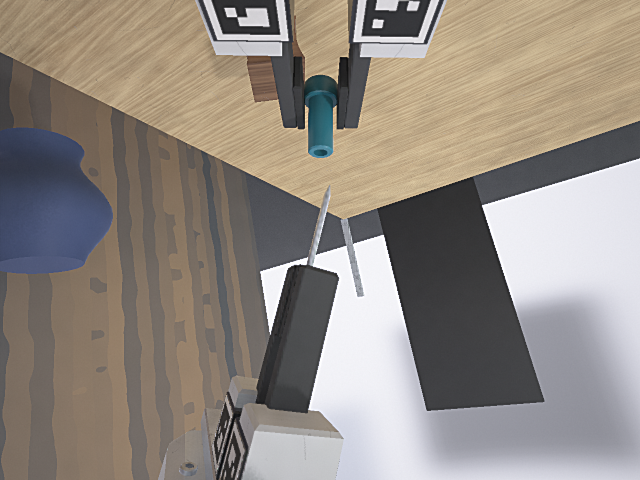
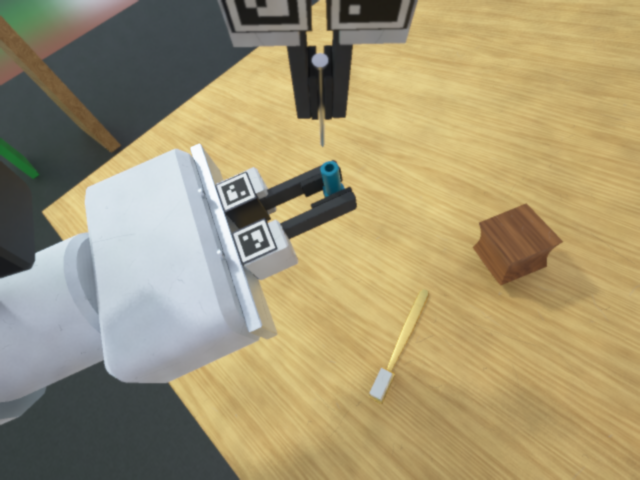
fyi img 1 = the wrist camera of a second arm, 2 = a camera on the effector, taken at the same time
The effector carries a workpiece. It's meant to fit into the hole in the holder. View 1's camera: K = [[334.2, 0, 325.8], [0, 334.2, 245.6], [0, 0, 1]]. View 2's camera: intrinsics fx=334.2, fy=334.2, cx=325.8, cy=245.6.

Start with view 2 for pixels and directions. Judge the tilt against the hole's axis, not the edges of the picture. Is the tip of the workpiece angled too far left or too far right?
Too far left
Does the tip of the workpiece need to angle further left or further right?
Further right
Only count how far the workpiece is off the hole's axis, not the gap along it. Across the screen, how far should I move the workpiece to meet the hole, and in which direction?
1.1 mm to the right
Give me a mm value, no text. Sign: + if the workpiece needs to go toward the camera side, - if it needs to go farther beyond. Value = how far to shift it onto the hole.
2.7
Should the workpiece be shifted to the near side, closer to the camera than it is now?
Yes
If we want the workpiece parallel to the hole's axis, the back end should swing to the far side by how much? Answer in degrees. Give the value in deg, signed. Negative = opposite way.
13
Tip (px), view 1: (329, 185)
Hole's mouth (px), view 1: (320, 152)
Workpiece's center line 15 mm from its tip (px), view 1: (318, 231)
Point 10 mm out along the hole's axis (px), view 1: (320, 182)
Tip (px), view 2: (322, 147)
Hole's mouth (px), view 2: (329, 167)
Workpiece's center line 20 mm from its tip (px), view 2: (321, 120)
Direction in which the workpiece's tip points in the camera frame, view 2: [0.00, 0.20, 0.98]
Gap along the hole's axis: 10.9 mm
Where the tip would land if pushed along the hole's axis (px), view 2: (326, 163)
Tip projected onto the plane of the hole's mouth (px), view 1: (329, 152)
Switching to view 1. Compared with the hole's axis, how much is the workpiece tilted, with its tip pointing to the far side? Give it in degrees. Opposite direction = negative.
-2
